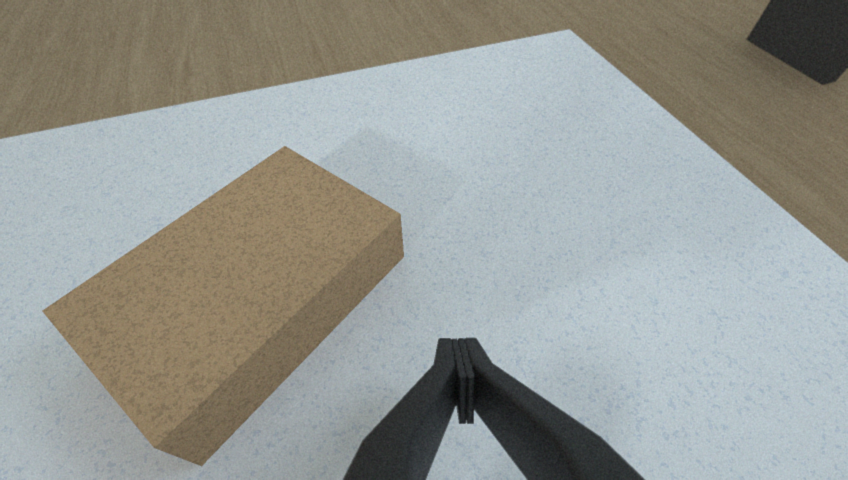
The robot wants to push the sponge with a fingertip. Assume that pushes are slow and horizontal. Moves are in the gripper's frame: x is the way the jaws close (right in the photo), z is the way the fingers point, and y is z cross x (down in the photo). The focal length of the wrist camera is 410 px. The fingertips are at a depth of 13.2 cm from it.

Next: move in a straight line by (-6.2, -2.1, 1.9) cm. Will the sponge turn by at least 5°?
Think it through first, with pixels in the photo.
The push goes from (457, 357) to (281, 283).
In the photo, it goes mostly left.
The center of mass is at (250, 279). Projected to the push's height, it's at (242, 267).
The push's line passes through the center of mass.
Pushing left, through the center of mass, slides it with almost no turn.
Answer: No
